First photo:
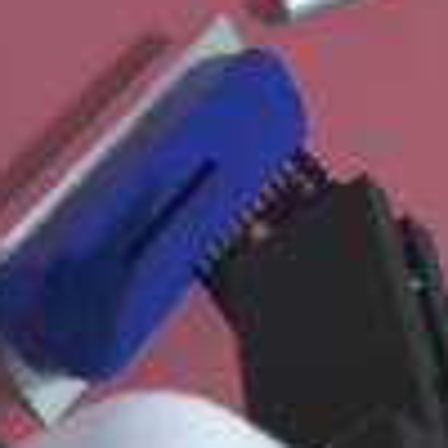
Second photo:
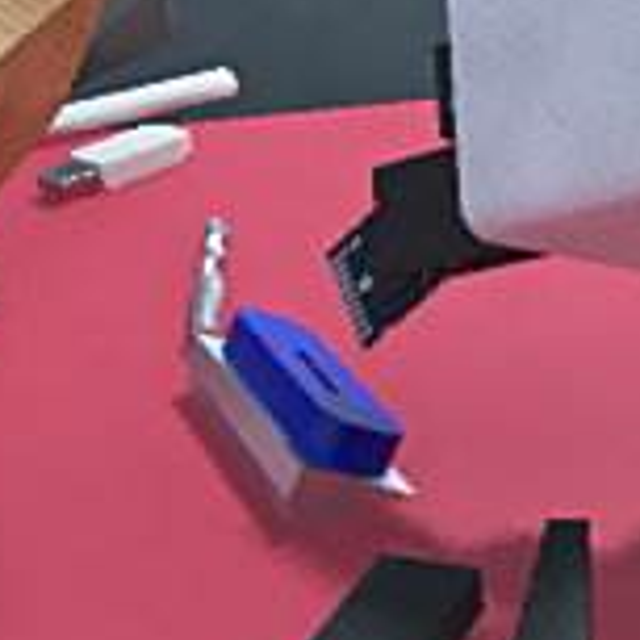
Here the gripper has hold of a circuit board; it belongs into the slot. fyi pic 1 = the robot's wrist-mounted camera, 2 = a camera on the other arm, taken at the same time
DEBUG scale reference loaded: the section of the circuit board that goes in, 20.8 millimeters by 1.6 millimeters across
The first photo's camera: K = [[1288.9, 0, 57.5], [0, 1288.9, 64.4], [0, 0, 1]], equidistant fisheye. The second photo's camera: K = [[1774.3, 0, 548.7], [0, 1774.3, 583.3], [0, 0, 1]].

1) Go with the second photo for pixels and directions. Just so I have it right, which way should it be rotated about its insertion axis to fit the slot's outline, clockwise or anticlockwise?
Clockwise

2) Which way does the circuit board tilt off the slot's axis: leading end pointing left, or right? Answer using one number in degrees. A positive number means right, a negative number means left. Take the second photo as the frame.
-20

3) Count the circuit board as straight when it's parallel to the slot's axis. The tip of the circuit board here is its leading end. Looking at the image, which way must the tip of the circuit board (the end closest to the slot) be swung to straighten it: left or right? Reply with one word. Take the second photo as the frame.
right

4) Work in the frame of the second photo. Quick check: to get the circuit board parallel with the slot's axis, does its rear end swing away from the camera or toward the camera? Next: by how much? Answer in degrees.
Away, 29°

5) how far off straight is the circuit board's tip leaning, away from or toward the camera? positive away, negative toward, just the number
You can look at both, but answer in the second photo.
+29°
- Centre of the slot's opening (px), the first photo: (172, 208)
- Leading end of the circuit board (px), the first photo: (247, 209)
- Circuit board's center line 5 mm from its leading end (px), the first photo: (261, 225)
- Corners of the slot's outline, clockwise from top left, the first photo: (211, 154), (218, 166), (130, 266), (122, 253)
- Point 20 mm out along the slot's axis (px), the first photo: (281, 202)
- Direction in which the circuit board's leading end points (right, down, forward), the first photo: [-0.21, -0.29, 0.93]
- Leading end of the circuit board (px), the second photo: (346, 301)
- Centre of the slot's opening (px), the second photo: (315, 370)
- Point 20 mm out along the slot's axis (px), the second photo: (354, 275)
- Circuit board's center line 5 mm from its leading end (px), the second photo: (362, 287)
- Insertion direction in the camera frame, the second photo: [-0.41, 0.86, 0.30]
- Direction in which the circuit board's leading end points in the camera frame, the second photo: [-0.65, 0.43, 0.62]
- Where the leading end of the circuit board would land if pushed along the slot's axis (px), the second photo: (317, 373)
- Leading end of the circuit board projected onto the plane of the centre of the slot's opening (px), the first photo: (166, 213)
